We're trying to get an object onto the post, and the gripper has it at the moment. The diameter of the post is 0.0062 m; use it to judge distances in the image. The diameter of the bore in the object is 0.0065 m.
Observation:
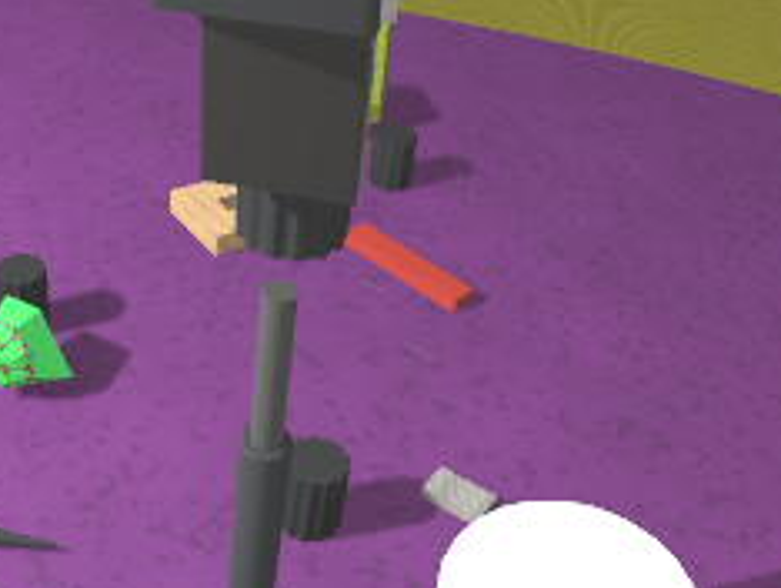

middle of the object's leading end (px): [291, 229]
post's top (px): [279, 290]
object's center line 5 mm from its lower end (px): [293, 203]
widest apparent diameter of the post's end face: 37 px
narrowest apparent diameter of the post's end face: 22 px
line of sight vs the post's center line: 54°
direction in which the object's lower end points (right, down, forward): [-0.03, 0.79, 0.61]
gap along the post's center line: 9.8 mm
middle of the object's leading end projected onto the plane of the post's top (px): [286, 279]

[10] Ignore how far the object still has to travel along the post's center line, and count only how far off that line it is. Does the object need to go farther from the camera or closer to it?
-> Closer to the camera, by 3.3 mm.

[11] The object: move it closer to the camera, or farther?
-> Closer

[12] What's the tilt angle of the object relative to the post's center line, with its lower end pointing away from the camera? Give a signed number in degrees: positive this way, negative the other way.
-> 0

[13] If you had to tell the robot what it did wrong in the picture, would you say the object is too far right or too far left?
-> I'd say it's too far right.

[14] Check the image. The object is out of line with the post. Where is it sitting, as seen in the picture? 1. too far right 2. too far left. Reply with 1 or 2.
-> 1
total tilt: 0°
